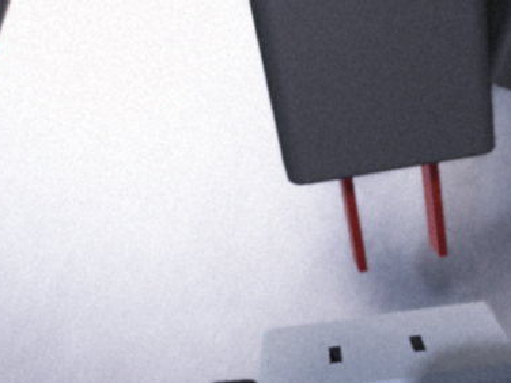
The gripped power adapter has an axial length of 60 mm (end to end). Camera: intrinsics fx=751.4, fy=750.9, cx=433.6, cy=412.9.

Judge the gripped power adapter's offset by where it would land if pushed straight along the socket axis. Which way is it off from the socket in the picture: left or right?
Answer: Right
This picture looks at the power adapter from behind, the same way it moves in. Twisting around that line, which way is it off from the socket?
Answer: Counterclockwise.
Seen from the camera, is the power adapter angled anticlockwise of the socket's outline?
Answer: Yes
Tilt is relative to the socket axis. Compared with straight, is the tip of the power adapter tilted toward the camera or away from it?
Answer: The tip is tilted 3.4° away from the camera.
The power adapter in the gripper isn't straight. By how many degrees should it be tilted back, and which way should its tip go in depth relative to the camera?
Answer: 3.4°, tip toward the camera
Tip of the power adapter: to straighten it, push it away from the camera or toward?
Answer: Toward
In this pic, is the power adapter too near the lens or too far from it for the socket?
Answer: Too far
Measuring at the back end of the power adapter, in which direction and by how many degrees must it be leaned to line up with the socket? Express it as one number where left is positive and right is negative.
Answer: -2.3°
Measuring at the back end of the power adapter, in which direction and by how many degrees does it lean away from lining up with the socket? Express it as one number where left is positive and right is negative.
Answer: +2.3°
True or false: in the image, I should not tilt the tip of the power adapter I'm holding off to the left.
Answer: False
